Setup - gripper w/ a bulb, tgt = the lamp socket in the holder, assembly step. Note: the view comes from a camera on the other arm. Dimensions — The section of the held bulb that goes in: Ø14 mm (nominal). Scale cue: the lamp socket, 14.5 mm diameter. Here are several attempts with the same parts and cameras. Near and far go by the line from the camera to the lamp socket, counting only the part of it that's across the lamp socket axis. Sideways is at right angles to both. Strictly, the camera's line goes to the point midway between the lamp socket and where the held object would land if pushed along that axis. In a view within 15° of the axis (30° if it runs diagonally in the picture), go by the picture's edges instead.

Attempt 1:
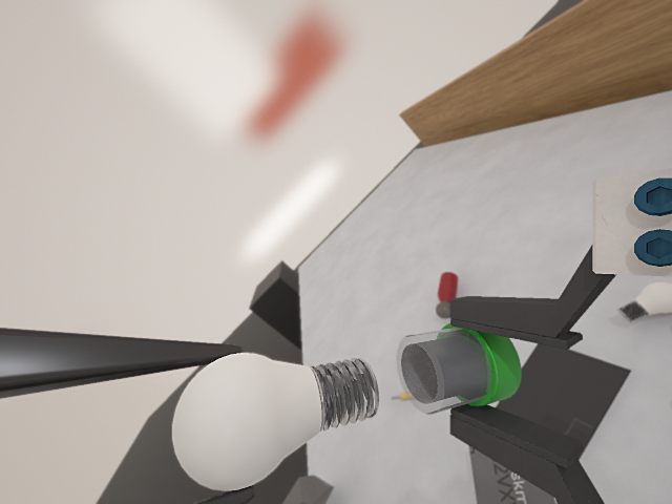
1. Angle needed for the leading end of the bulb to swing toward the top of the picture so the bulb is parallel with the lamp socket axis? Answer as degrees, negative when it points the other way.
0.0
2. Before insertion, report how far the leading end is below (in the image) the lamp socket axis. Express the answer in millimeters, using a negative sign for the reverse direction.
0
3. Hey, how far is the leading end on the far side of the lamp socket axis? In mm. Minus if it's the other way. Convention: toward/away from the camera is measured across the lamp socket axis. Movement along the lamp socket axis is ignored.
2
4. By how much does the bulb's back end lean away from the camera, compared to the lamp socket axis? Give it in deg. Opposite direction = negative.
0.0

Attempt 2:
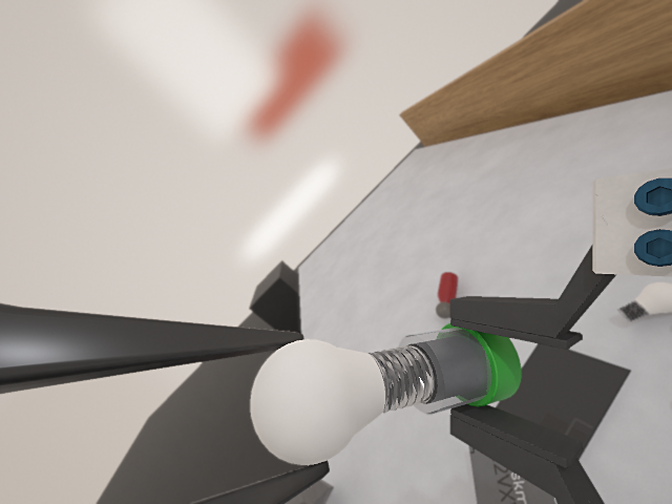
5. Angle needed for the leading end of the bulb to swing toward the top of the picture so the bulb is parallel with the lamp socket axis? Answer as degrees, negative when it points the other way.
0.2
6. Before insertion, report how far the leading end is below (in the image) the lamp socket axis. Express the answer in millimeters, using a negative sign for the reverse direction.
0
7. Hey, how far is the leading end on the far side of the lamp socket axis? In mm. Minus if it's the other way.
0
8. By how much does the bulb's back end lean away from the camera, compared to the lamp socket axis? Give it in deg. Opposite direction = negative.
0.1

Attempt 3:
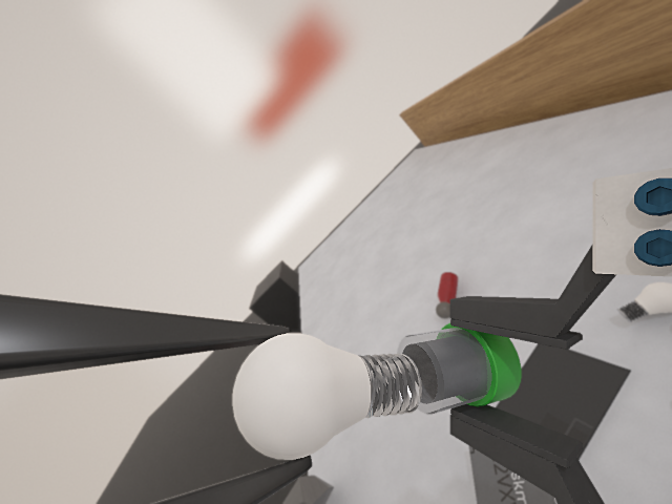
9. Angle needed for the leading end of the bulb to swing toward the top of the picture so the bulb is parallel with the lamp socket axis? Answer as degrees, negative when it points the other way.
6.6
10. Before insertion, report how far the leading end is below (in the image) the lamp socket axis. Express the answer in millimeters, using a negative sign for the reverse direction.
1

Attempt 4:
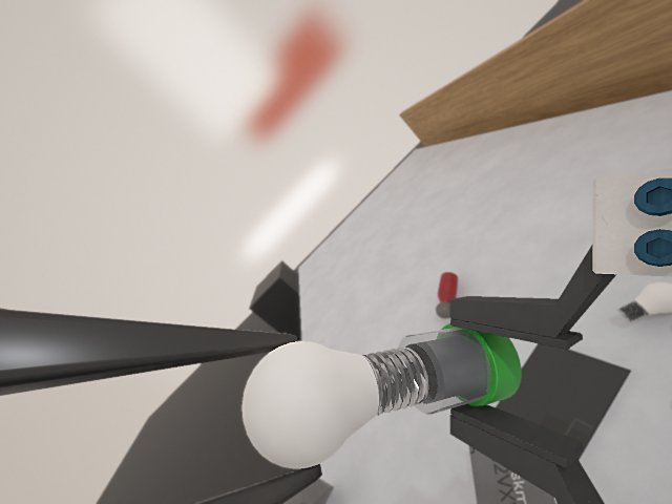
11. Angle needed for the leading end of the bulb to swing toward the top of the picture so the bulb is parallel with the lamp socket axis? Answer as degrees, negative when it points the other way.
0.0
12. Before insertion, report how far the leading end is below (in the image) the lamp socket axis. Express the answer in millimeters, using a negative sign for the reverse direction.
0
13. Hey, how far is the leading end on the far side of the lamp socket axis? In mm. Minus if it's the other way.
0
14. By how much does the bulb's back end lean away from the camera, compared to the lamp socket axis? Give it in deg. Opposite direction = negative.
0.0

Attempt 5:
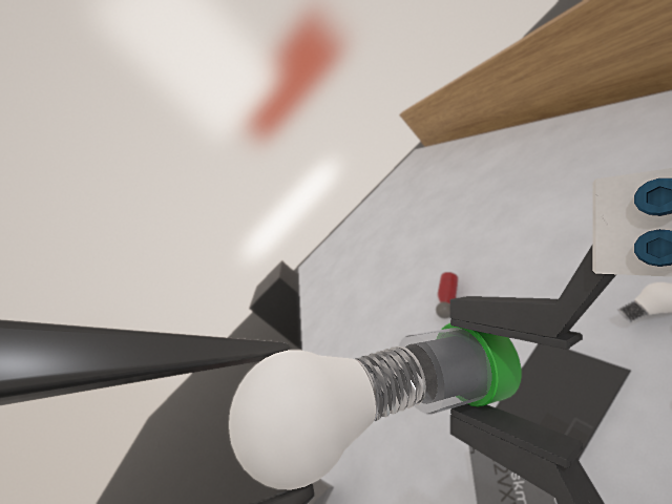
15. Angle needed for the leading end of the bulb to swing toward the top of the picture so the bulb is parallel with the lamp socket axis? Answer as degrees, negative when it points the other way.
-4.7
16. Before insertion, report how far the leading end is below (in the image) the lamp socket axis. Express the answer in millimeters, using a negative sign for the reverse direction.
0
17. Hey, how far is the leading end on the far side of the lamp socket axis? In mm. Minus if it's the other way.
-3
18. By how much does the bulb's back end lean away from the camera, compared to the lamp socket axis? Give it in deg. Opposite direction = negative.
-0.5

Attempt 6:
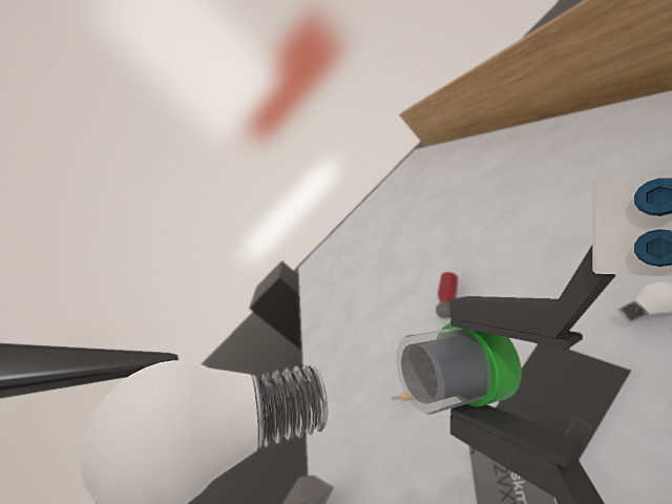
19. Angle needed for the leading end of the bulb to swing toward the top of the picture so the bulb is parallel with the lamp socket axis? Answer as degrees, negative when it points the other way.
-0.1
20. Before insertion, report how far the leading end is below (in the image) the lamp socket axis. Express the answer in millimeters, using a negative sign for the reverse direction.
0
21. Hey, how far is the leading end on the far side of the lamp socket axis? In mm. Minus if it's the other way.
0
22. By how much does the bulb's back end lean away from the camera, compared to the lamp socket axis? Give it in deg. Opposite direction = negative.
0.3

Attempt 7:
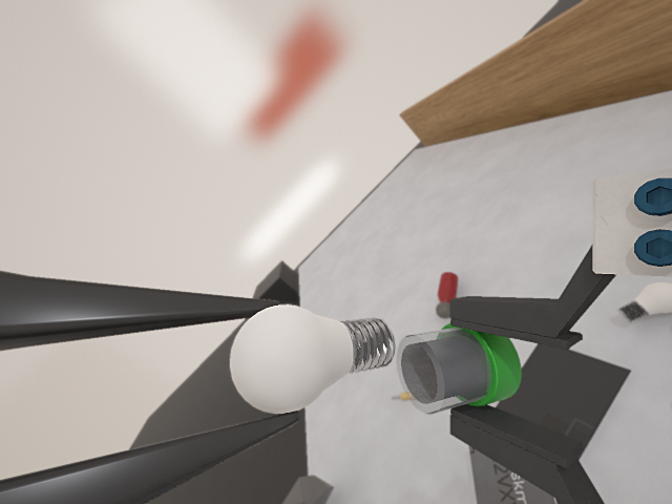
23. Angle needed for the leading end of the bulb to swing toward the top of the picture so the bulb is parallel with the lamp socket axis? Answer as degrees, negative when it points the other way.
0.1
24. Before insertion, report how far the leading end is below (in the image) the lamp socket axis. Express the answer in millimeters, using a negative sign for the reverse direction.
-10
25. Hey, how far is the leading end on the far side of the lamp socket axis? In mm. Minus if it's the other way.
9
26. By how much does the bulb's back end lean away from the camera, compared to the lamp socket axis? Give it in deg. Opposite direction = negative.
-8.0
